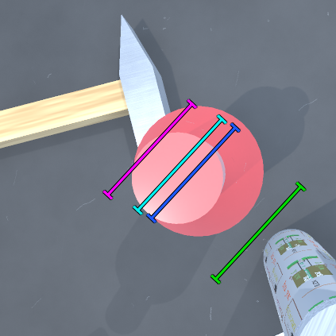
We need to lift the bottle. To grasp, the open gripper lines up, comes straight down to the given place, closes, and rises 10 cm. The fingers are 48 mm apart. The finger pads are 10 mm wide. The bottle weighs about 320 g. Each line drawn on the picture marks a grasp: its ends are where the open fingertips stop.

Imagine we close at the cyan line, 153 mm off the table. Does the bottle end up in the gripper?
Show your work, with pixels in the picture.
Open fingertips: [137, 210] and [221, 119]
Way in: clear.
The fingers overlap it by 23 mm from their tips.
Width at the pads: 27 mm
Once gripped, the pads press on it head-on.
Weight: about 320 g
Center of mass: [207, 168], 5 mm horizontally from the middle of where it's gripped
The pads can hold that.
Answer: Yes.
